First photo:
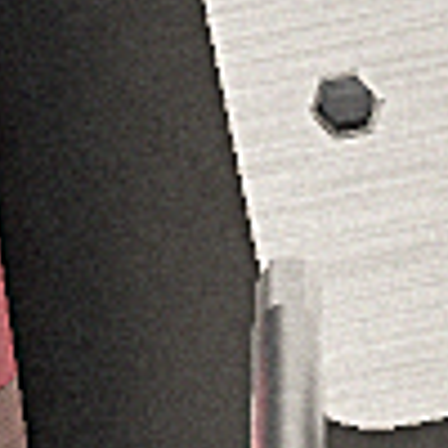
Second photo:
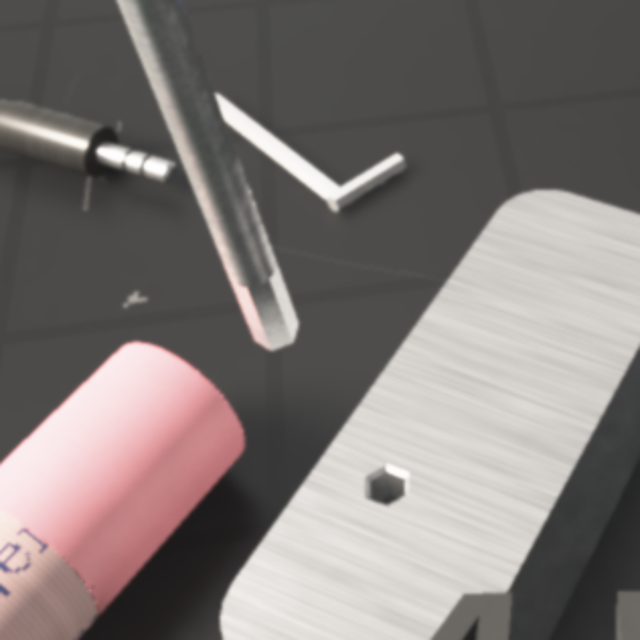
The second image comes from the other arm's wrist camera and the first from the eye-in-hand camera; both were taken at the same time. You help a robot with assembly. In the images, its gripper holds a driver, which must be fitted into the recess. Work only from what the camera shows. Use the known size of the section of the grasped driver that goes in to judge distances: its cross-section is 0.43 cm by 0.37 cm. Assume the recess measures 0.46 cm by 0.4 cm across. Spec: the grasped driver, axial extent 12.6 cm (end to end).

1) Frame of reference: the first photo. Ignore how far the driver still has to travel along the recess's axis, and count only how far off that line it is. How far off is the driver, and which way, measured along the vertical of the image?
7 mm toward the bottom

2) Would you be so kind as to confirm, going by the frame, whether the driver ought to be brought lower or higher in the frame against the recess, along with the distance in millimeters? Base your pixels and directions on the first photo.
Higher, 7 mm

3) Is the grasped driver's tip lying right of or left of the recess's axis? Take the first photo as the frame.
Left

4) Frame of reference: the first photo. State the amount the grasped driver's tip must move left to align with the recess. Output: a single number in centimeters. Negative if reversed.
-0.4

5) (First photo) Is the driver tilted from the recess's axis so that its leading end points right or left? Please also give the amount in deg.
0°

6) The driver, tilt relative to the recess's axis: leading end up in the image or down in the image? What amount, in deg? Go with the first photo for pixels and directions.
Up, 7°

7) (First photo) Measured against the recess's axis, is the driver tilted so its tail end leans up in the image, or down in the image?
Down

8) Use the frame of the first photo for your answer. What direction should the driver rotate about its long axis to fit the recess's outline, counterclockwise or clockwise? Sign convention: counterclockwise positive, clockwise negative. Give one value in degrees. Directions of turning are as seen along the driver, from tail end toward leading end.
12
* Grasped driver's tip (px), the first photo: (288, 283)
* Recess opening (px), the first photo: (347, 105)
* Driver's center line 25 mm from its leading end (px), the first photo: (288, 422)
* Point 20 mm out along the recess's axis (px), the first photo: (352, 151)
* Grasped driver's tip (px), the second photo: (277, 333)
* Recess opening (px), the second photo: (387, 485)
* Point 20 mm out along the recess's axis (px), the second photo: (370, 370)
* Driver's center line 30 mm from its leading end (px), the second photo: (192, 111)
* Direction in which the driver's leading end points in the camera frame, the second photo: [0.05, 0.68, 0.73]
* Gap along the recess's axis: 2.9 cm
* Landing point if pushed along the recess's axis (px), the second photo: (314, 510)
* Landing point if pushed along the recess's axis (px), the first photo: (288, 200)

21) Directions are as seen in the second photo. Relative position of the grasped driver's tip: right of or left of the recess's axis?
Left

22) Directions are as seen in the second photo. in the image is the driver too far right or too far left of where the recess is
too far left
